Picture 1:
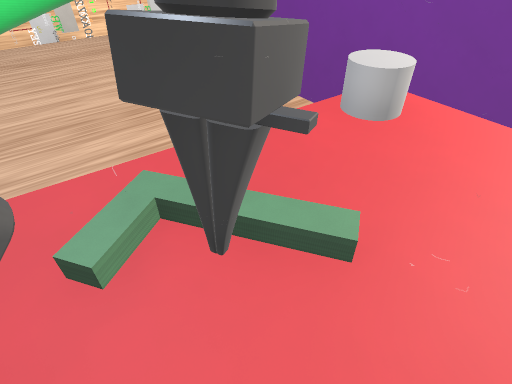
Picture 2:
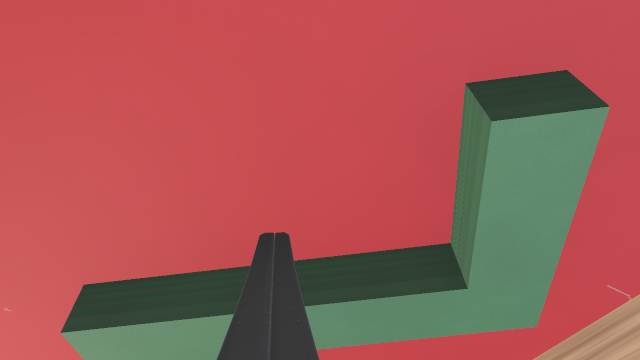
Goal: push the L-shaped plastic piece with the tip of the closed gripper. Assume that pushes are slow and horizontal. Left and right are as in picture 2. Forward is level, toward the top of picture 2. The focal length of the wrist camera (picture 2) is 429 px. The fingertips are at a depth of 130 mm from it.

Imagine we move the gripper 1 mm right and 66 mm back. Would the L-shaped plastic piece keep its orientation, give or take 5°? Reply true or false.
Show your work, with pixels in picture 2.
The push goes from (275, 237) to (288, 354).
In picture 2, it goes mostly down.
The center of mass is at (354, 278).
The push's line passes left of the center of mass.
Pushing down, left of the center of mass, turns it counterclockwise.
Answer: false
